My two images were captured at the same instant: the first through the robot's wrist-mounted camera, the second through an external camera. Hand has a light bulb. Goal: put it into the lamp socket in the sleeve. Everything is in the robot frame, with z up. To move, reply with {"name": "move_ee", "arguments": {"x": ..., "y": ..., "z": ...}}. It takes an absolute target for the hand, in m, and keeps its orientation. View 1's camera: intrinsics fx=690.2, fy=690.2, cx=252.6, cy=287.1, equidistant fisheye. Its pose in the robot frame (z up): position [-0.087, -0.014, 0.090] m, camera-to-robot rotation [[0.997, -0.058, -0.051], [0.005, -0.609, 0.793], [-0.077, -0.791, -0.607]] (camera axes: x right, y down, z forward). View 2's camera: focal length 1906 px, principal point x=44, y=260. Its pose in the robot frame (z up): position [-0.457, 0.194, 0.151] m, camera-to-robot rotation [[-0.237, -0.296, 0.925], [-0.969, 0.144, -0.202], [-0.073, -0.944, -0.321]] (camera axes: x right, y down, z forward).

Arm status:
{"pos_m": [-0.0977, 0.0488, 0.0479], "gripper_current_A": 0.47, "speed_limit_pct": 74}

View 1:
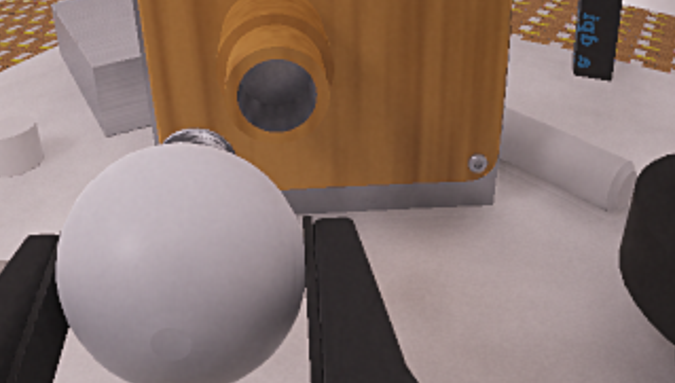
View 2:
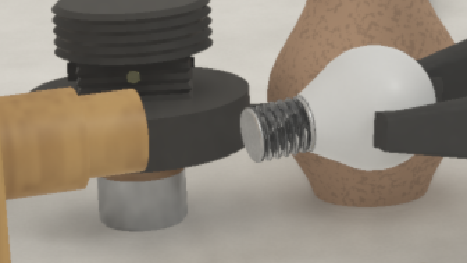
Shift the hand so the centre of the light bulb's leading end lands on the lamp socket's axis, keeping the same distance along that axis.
{"name": "move_ee", "arguments": {"x": -0.0860, "y": 0.0488, "z": 0.0491}}

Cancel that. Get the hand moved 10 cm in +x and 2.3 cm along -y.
{"name": "move_ee", "arguments": {"x": 0.0023, "y": 0.0258, "z": 0.0479}}
